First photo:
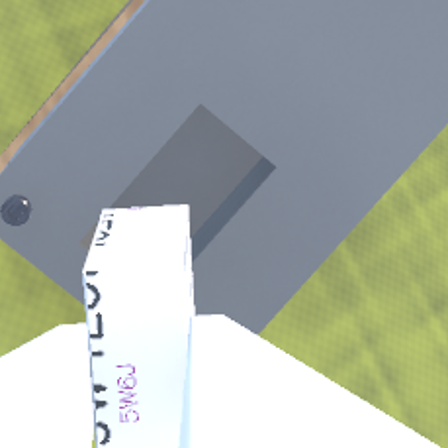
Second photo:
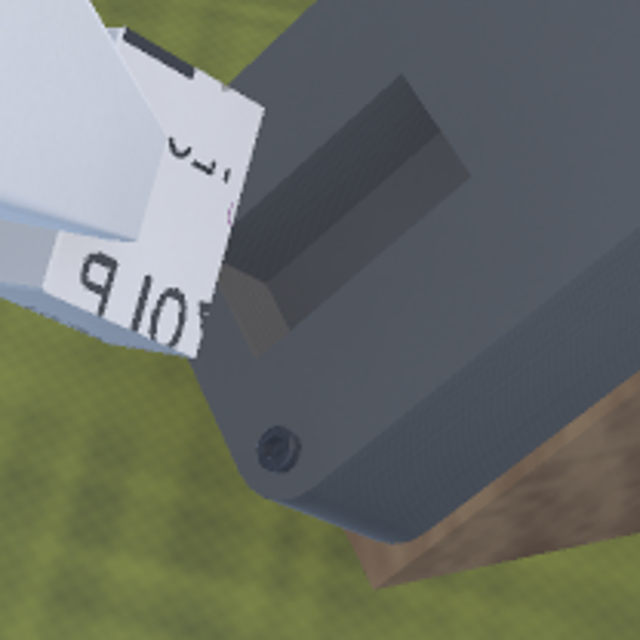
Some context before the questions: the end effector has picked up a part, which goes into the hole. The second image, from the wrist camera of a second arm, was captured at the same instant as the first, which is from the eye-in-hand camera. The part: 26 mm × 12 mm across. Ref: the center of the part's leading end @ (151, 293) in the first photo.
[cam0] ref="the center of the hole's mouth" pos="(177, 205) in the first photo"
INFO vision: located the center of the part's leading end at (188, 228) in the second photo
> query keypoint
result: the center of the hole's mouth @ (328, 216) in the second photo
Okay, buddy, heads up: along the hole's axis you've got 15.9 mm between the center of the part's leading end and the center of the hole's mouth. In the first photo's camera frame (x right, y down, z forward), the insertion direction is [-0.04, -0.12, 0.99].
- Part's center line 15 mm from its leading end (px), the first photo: (144, 347)
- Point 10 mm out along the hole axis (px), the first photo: (174, 229)
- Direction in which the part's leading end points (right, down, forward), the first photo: [-0.04, -0.12, 0.99]
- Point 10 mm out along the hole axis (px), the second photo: (269, 184)
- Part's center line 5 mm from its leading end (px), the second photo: (155, 211)
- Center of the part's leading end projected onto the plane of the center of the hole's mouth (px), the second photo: (285, 277)
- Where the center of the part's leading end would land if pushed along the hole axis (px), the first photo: (157, 249)

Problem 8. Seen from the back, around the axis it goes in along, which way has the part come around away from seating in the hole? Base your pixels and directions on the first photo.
Counterclockwise

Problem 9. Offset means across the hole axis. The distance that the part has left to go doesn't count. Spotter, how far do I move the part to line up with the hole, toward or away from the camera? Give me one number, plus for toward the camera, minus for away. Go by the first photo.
+8 mm

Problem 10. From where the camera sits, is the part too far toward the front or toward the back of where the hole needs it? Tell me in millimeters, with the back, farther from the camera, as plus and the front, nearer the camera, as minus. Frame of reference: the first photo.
+8 mm

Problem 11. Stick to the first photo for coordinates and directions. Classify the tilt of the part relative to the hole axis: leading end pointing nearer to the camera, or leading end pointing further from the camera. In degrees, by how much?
0 degrees
